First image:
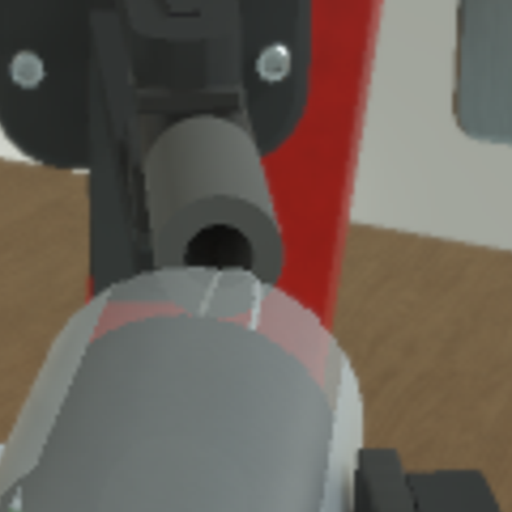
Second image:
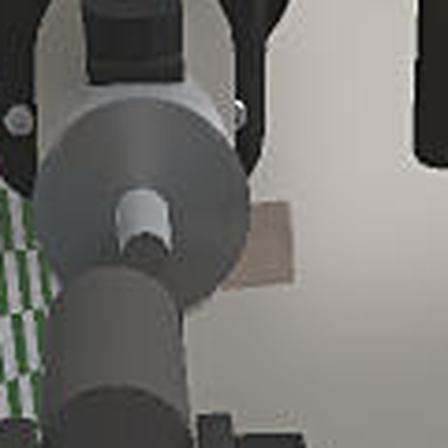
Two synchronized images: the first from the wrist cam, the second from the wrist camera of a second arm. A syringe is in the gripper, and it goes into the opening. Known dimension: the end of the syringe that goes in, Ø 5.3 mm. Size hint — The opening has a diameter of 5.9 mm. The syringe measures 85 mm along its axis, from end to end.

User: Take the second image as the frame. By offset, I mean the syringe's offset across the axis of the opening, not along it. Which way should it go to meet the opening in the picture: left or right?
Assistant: Left
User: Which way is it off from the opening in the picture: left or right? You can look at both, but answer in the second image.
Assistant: Right
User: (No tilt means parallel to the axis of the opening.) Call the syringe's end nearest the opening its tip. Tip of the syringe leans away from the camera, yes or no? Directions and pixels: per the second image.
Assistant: No
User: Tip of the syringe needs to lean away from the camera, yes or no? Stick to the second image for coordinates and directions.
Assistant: Yes
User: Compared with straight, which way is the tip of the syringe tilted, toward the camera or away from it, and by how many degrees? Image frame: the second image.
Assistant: Toward the camera, 10°
